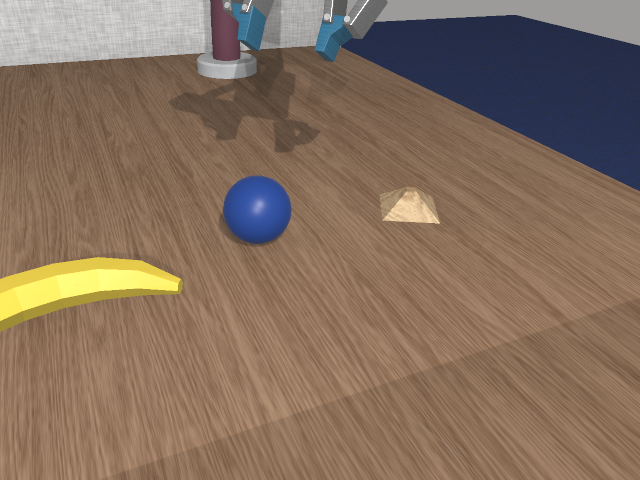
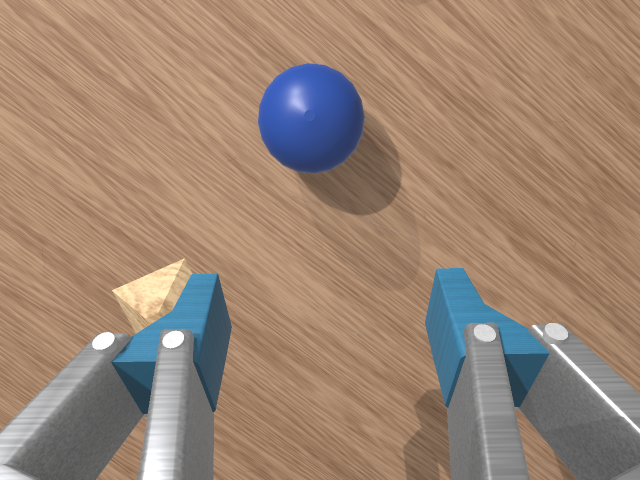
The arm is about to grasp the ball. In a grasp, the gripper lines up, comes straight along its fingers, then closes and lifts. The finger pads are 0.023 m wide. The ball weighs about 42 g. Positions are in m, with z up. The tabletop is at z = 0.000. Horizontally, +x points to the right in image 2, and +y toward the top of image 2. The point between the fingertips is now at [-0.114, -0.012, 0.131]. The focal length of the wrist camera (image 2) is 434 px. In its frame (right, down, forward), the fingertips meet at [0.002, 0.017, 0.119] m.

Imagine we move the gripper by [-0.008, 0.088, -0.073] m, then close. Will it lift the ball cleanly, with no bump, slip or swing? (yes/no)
no
